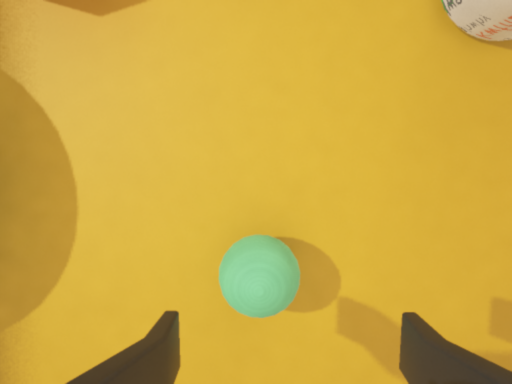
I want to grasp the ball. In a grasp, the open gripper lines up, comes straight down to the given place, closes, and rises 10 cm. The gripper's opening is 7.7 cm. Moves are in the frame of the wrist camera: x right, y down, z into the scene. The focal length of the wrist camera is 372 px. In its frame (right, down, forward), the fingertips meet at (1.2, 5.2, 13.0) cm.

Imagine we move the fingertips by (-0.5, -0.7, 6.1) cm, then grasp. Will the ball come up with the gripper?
Yes.

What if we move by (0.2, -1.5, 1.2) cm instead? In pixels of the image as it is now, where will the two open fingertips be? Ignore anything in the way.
(190, 287) and (391, 289)

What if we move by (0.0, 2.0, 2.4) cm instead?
(191, 365) and (378, 367)
